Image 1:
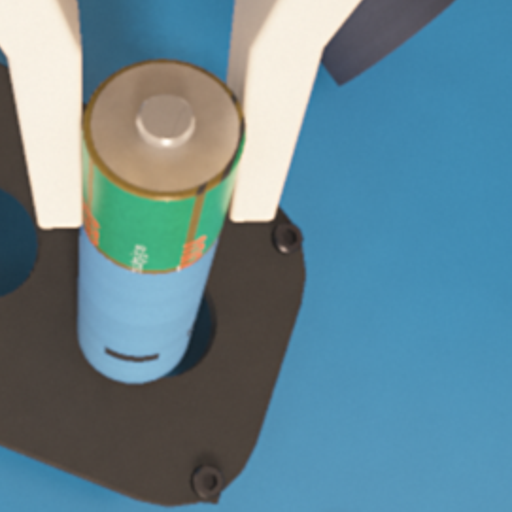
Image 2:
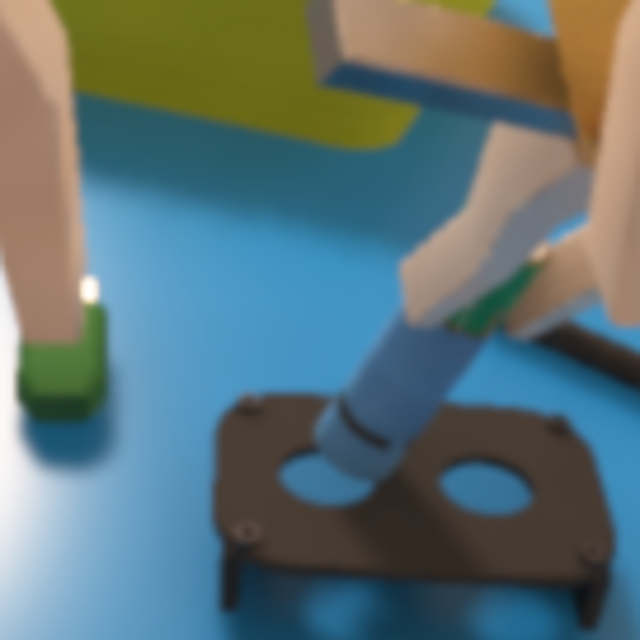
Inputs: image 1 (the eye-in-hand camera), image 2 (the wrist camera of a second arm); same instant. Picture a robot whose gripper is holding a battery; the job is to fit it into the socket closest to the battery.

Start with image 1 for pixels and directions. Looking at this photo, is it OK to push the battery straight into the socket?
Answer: Not yet. Tilt the battery's tail end 19 deg down in the image and 11 deg away from the camera, pivoting on its tip. Move the battery 5.6 mm away from the camera. Then guide it straight in.
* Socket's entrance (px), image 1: (163, 318)
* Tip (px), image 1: (133, 330)
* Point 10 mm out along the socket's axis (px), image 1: (193, 308)
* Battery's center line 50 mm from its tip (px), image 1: (164, 125)
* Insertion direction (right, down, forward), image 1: [-0.27, 0.13, 0.95]
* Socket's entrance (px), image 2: (327, 474)
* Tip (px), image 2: (353, 449)
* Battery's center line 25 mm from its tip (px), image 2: (427, 345)
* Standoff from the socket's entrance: 2.5 mm
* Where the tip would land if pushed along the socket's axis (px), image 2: (351, 461)
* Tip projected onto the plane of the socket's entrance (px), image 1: (126, 333)

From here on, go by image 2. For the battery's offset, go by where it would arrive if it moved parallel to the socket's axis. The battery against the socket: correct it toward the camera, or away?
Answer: toward the camera

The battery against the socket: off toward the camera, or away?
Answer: away
